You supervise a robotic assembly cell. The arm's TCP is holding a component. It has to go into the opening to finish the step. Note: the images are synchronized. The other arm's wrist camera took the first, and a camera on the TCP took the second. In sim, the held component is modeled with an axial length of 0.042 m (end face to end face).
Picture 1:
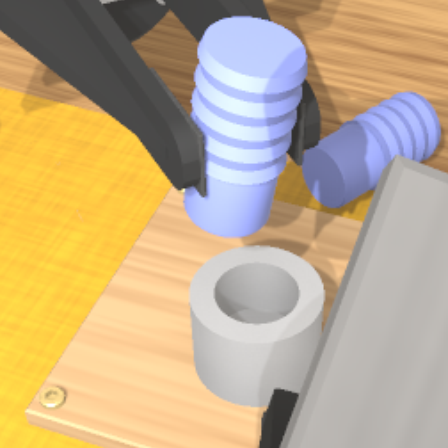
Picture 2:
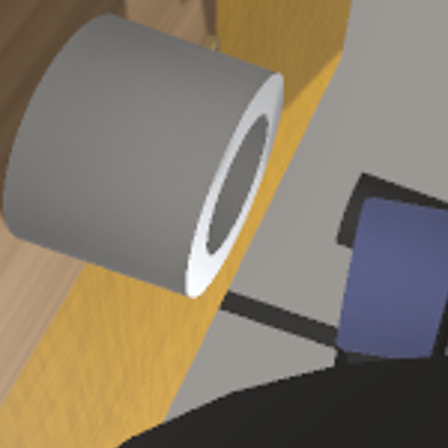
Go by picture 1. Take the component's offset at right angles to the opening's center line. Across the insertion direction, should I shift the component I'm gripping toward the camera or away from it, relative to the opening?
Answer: I should shift it toward the camera.
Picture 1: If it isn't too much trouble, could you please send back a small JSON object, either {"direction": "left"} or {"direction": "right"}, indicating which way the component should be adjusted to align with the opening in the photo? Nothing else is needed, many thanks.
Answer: {"direction": "right"}
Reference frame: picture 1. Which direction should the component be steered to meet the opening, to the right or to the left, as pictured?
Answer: It should be steered to the right.
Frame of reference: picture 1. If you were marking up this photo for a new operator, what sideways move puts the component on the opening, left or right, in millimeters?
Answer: Right, 7.1 mm
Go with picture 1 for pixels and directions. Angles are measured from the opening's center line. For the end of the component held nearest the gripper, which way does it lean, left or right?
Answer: right
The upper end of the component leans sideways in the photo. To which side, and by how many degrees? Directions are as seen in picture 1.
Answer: Right, 9°
